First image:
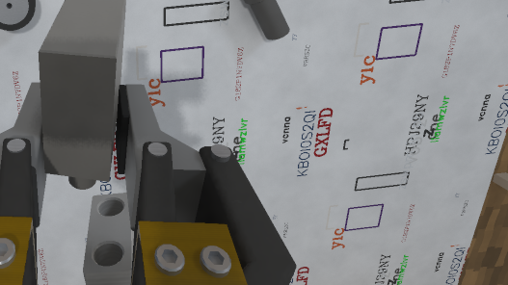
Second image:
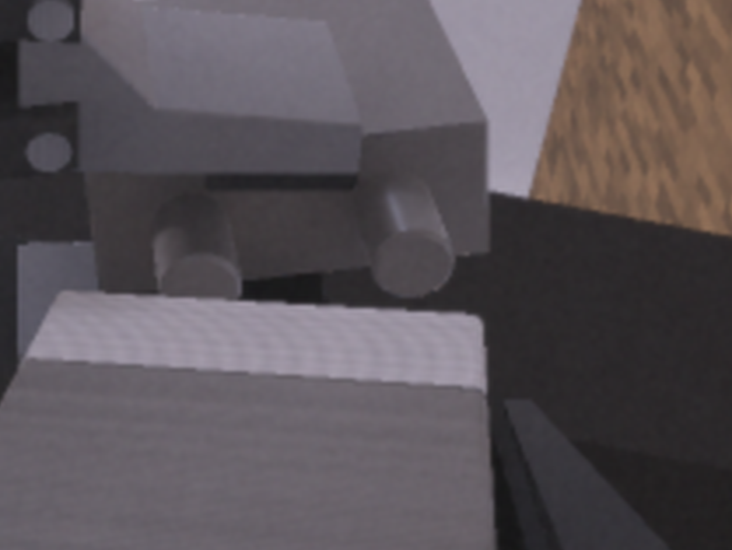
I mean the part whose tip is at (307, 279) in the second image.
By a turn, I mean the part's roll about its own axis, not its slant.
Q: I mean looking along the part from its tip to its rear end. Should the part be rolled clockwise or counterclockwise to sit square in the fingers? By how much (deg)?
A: 7° clockwise

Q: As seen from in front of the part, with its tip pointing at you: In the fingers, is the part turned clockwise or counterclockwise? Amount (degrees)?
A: 7° counterclockwise
